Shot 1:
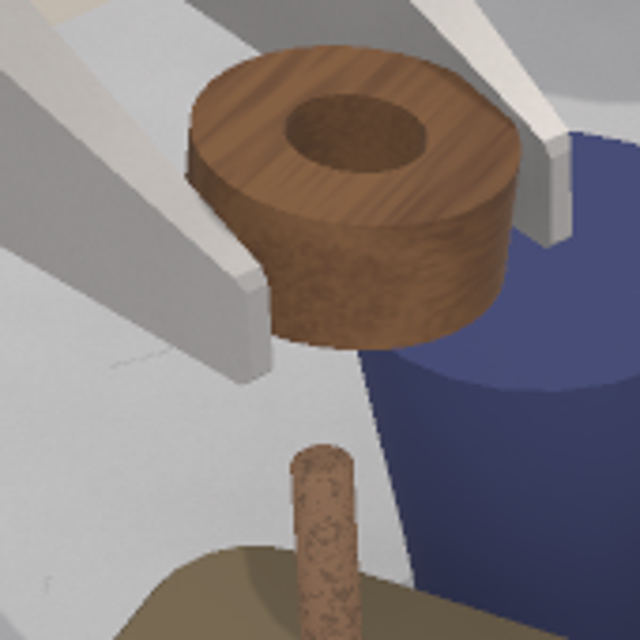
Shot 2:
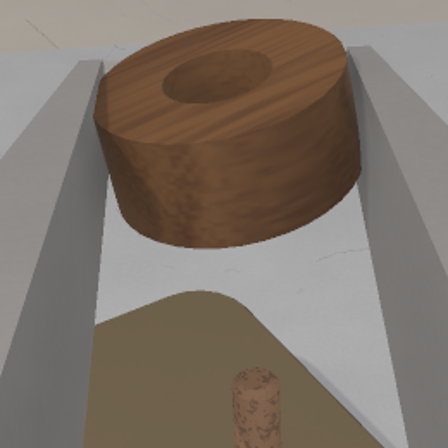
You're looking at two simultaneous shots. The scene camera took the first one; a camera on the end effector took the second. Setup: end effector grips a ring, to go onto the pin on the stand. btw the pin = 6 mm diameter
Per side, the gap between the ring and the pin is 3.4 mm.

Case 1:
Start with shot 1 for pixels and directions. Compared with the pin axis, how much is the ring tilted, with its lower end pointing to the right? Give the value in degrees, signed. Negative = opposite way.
-7

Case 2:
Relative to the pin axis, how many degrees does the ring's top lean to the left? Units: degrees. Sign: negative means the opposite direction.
-7

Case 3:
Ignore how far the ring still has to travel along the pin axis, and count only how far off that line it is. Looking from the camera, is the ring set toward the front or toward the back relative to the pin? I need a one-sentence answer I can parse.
It is set toward the front.

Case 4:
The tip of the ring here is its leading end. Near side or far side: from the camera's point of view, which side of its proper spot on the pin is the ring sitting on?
Near side

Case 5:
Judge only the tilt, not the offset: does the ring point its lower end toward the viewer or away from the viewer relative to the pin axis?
Toward

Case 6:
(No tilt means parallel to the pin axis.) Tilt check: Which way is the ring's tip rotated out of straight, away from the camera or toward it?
The tip is rotated 5° toward the camera.

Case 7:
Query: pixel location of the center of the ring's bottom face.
(342, 257)

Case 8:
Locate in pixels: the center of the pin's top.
(321, 458)

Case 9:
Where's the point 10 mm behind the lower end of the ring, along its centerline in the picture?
(352, 165)

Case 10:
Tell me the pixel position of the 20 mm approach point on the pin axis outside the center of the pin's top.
(312, 296)

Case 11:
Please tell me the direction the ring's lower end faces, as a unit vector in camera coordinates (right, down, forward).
[-0.13, 0.82, 0.56]

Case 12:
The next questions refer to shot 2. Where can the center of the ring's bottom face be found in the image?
(239, 174)

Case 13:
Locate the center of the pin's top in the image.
(255, 378)

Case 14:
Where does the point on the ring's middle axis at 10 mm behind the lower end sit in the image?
(223, 101)

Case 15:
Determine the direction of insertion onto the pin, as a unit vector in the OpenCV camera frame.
[0.04, 0.90, 0.43]

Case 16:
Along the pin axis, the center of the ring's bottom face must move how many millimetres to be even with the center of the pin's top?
27 mm

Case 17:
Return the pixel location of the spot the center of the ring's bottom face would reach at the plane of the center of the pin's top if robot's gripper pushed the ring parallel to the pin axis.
(248, 354)

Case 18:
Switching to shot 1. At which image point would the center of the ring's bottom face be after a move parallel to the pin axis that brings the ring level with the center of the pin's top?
(354, 480)

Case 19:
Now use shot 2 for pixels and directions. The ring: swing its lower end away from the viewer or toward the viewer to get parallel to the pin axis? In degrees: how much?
0 deg
